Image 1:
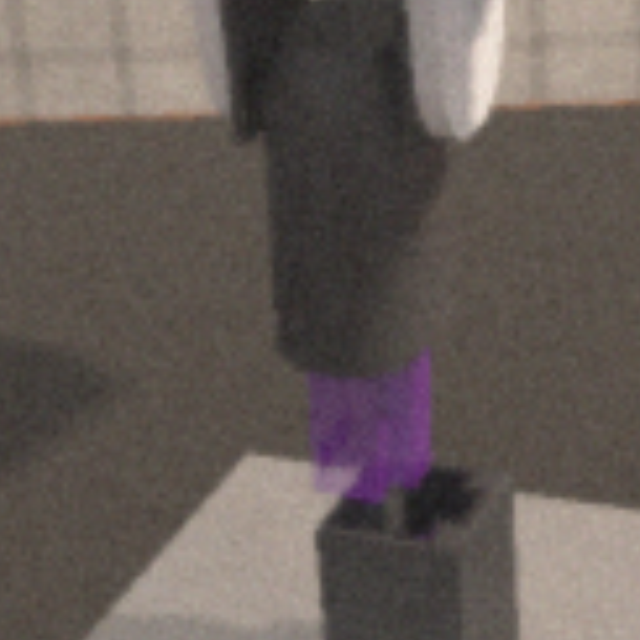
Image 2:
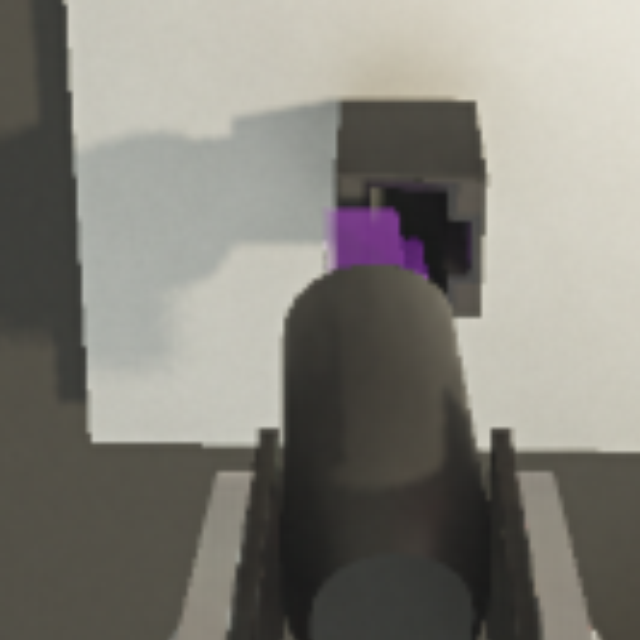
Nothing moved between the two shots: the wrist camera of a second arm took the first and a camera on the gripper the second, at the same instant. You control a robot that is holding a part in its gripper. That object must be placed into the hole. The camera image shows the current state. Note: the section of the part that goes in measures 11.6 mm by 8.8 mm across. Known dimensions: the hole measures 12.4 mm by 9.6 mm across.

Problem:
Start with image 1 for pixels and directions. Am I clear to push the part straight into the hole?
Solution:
Not yet. Swing the part's rear end 4° away from the viewer, pivoting on its tip. Move the part 4 mm to the right and 2 mm toward the viewer. Then guide it straight in.
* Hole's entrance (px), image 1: (414, 498)
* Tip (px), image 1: (368, 466)
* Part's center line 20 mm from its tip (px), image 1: (361, 283)
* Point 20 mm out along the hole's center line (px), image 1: (401, 309)
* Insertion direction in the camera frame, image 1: [0.09, 0.87, 0.49]
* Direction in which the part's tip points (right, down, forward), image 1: [0.06, 0.83, 0.55]
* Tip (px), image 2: (361, 262)
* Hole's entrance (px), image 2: (409, 248)
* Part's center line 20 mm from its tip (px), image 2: (372, 392)
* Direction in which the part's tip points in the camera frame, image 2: [-0.06, -0.39, 0.92]
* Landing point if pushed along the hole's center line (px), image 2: (361, 248)
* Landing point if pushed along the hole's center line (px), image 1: (370, 492)

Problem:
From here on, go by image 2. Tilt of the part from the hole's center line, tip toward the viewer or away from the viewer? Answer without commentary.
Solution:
Toward
